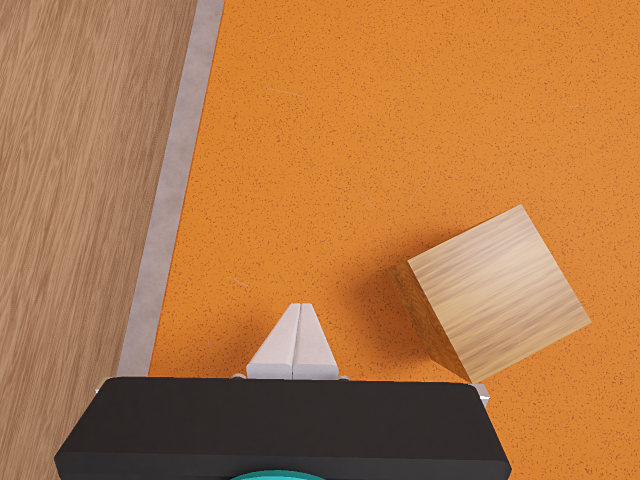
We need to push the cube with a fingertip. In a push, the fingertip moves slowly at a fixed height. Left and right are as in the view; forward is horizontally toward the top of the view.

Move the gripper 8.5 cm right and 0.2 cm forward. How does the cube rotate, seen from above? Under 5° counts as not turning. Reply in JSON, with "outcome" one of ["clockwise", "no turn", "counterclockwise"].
{"outcome": "counterclockwise"}
